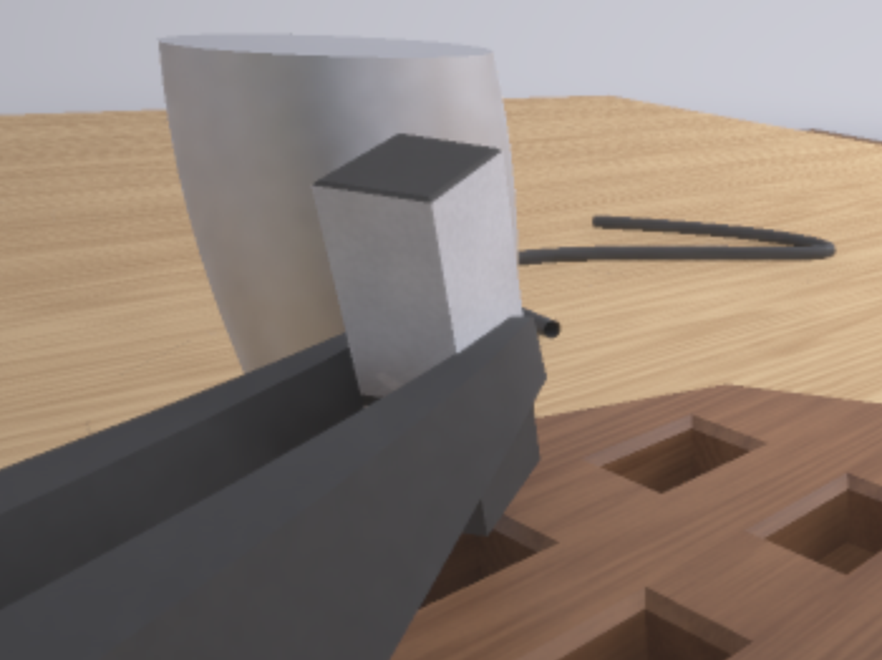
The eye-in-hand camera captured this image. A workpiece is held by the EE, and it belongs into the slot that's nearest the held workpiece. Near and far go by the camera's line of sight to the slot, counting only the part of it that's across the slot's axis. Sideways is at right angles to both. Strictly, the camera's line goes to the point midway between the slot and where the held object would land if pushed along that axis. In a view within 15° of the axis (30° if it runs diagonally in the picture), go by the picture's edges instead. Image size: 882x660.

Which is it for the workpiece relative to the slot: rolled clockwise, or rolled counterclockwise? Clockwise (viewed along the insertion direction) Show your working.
Across its leading end, its midline runs from (428, 487) to (512, 498)
Matched to the slot, that would run from (445, 474) to (496, 511)
So it's rolled about 31° counterclockwise
Answer: Counterclockwise

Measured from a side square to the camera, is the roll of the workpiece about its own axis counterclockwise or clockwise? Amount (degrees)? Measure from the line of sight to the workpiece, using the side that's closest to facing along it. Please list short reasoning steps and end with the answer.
Across its leading end, its midline runs from (428, 487) to (512, 498)
Square to the camera, that would run from (423, 502) to (515, 483)
So it's rolled about 31° clockwise
Answer: Clockwise, 31 degrees

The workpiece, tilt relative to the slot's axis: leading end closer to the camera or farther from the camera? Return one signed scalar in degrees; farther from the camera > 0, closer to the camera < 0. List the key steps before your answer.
If it were straight, the workpiece would be seen about 63° from end-on
It's seen about 51° from end-on
Its tail end leans 63 - 51 = 12° closer to the camera, so its leading end points farther from the camera
Answer: 12

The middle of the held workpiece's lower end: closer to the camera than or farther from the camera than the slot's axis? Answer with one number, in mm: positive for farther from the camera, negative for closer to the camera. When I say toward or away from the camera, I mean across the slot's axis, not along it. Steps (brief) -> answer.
Leading end at (470, 492), slot at (436, 556)
Gap along the axis ≈ 5.3 mm
Pushed straight in, it lands at (475, 527)
Its miss has a component of 20.8 px farther from the camera
Scale that way ≈ 3.73 px/mm
Offset = 20.8 / 3.73 = 5.6 mm
Answer: 5.6
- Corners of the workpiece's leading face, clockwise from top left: (456, 453), (536, 463), (486, 535), (398, 524)
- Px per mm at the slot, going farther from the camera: 3.9
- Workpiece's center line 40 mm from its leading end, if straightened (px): (430, 194)
